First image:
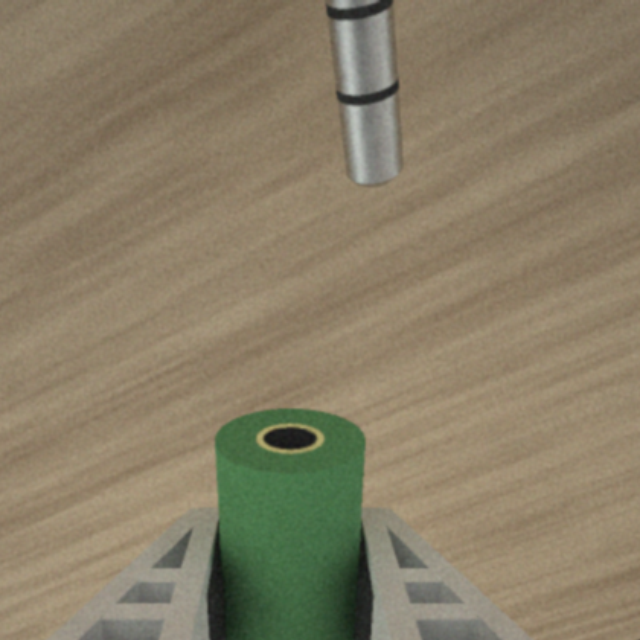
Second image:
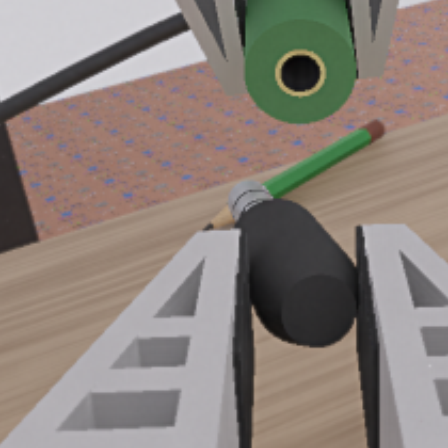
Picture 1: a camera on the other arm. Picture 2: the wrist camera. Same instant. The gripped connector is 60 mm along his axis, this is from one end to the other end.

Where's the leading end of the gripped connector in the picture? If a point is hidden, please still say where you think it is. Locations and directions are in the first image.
(375, 177)
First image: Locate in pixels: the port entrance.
(290, 438)
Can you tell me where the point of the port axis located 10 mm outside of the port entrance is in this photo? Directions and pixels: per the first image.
(290, 360)
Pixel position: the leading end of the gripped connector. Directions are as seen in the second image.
(248, 200)
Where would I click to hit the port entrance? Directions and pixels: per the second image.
(300, 73)
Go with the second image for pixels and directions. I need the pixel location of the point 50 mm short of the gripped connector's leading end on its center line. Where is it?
(302, 285)
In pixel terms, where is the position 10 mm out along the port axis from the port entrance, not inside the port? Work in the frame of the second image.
(302, 99)
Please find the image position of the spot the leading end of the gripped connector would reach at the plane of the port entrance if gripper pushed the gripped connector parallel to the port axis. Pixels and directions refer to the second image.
(250, 115)
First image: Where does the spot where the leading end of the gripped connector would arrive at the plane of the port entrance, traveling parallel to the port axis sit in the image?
(362, 417)
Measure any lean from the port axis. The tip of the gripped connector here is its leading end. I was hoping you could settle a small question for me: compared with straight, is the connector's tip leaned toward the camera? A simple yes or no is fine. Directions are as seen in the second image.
No
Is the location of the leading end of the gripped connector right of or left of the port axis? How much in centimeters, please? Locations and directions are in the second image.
Left, 0.9 cm
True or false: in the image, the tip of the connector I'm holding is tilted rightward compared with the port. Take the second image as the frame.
False
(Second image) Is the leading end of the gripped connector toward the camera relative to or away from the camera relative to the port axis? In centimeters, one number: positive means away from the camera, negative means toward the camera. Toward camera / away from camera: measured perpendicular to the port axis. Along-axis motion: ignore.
+0.8
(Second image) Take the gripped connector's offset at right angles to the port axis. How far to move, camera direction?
8 mm toward the camera.
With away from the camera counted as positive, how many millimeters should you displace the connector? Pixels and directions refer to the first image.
-7 mm
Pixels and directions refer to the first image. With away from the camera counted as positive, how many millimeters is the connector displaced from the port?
7 mm
